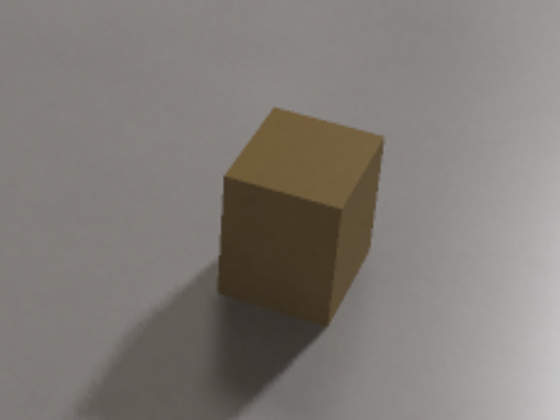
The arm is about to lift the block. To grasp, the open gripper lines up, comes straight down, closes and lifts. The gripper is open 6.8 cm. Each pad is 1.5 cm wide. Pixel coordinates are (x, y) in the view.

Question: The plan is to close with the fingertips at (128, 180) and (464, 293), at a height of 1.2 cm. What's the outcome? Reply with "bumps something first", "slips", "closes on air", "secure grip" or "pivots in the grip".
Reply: secure grip
